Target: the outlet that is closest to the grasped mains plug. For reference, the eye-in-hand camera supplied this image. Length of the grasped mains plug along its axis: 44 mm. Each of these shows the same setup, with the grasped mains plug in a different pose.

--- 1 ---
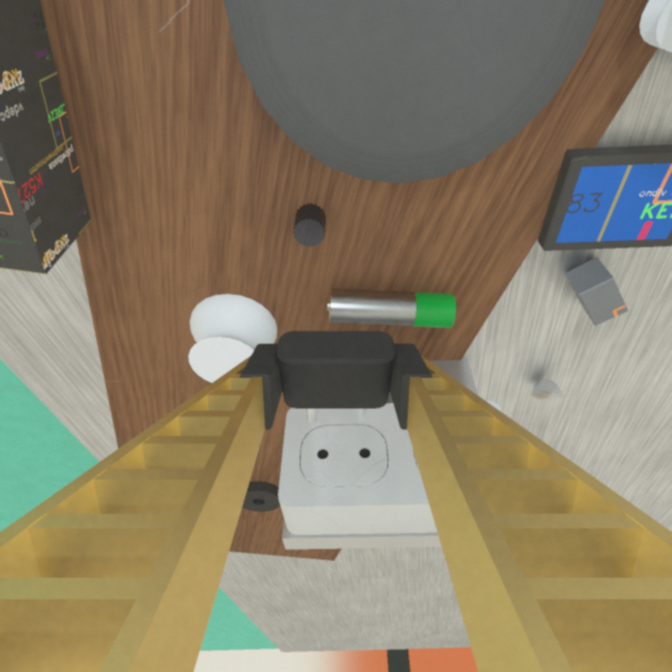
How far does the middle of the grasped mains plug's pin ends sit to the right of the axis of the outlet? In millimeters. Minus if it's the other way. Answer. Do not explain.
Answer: -2.3

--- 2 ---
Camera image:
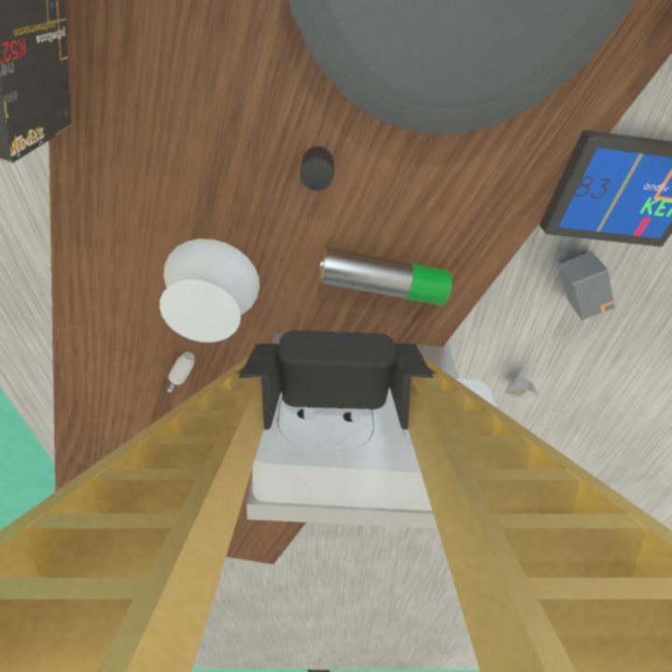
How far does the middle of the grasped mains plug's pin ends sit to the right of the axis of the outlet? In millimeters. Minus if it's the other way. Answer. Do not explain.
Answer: 2.6

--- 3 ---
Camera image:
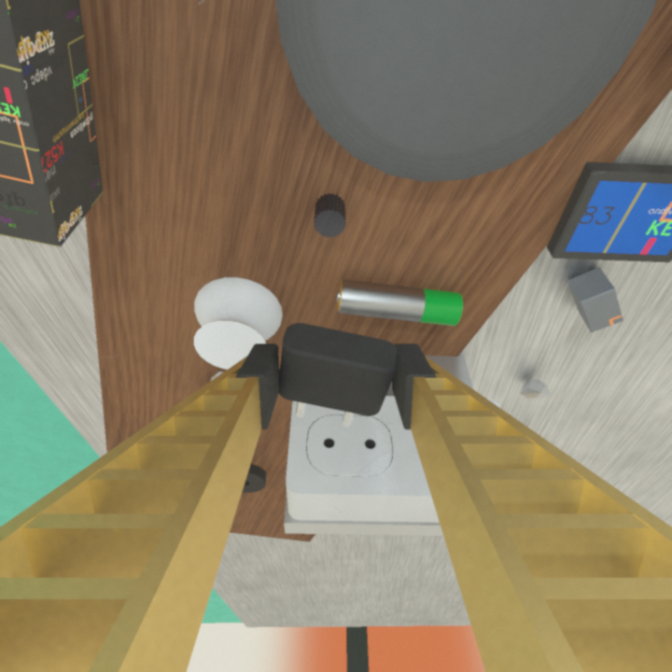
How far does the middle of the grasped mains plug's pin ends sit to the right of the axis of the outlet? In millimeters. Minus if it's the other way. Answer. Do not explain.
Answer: -12.0

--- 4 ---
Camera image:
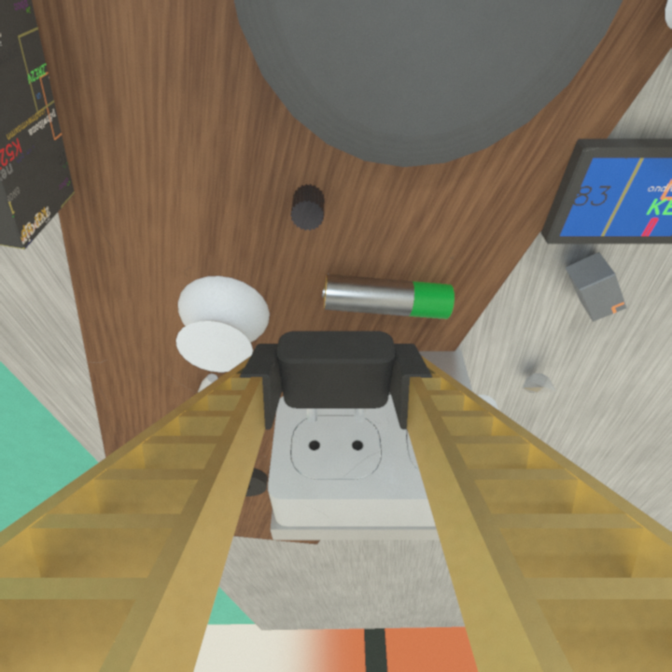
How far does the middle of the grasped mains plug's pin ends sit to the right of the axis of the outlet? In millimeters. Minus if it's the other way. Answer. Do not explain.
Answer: 0.0

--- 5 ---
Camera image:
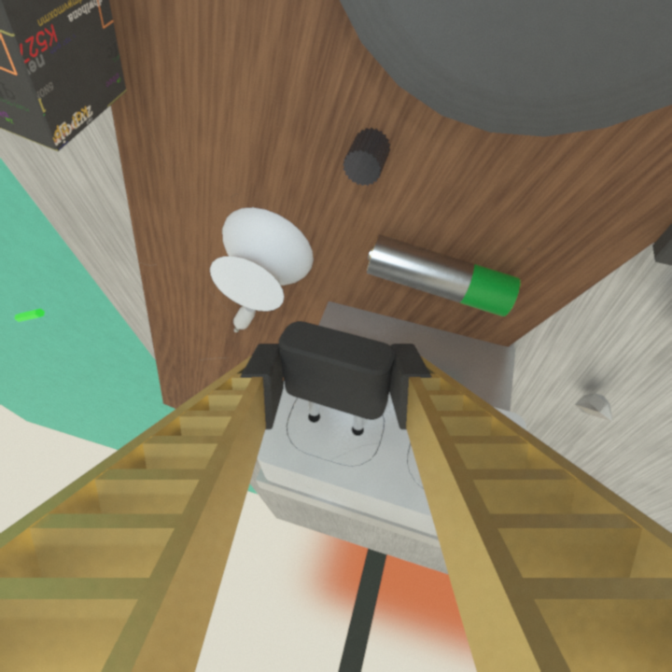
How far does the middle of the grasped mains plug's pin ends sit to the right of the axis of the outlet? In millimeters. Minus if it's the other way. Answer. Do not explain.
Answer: 0.0

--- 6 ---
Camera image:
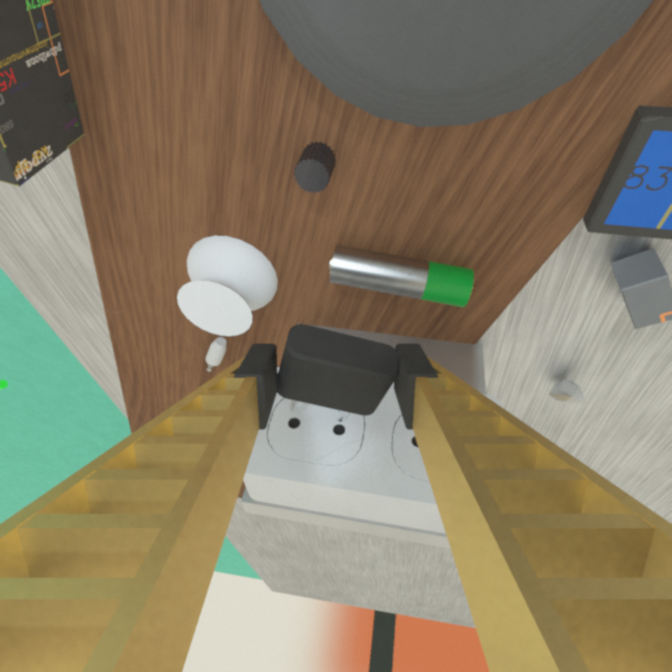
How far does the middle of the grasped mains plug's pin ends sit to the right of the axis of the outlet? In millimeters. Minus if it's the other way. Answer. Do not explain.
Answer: 0.8

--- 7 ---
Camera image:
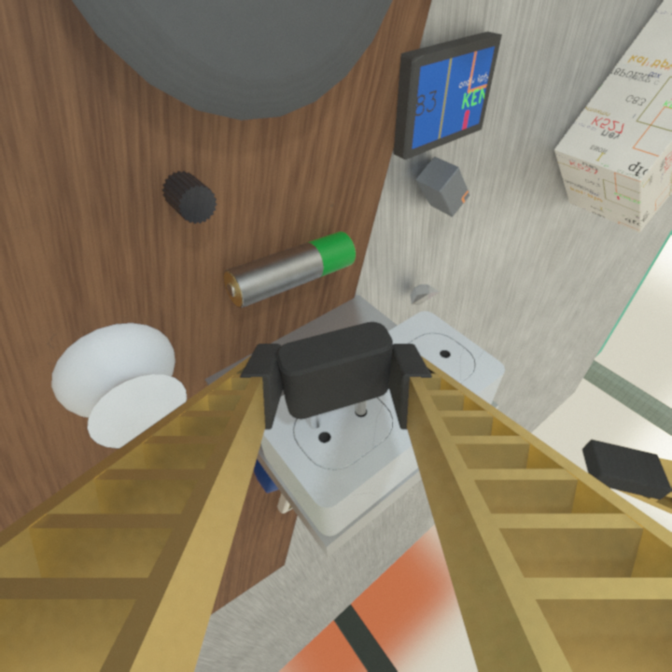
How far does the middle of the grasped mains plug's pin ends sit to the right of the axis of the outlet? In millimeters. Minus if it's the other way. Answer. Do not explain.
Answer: -1.8

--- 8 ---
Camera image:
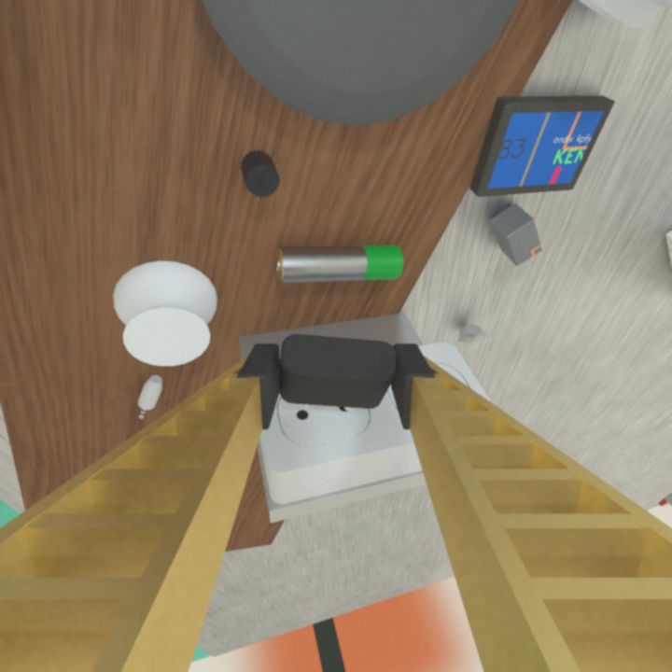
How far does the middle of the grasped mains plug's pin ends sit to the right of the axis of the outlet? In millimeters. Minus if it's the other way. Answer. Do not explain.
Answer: 1.1
